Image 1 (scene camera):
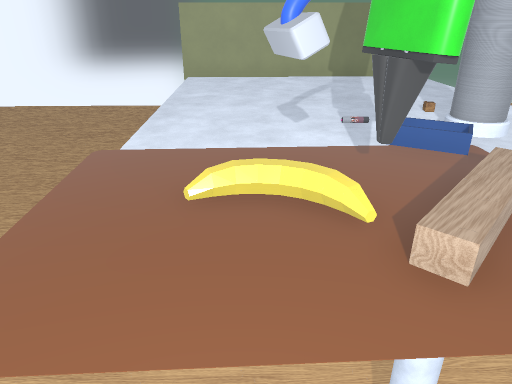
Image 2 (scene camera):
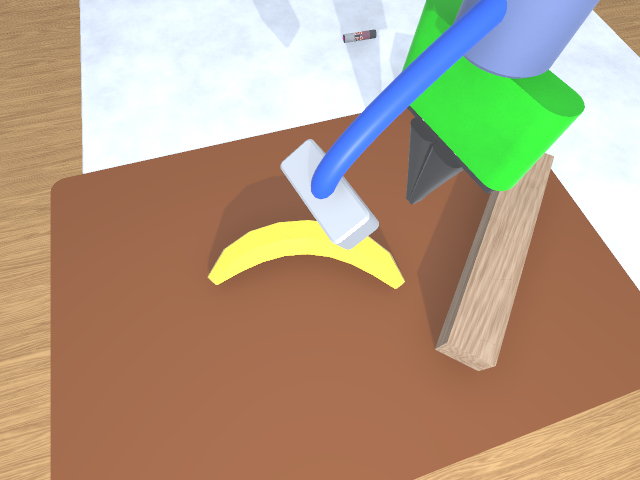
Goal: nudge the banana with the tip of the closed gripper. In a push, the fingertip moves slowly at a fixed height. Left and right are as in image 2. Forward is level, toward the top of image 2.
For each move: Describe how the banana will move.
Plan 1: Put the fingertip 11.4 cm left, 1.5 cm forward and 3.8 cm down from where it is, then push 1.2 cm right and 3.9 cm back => It slides, and turns counterclockwise by about 10° (seen from above).
